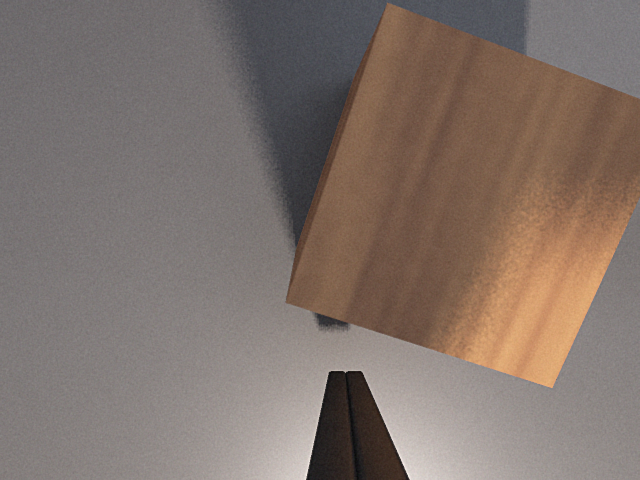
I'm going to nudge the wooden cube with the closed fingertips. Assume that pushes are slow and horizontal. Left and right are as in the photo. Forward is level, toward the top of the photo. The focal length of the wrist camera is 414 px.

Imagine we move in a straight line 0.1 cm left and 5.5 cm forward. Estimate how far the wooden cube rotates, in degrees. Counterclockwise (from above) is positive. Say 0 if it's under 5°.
-31

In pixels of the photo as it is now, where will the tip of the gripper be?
[344, 195]

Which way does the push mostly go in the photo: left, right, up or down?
up

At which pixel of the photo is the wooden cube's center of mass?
[432, 200]
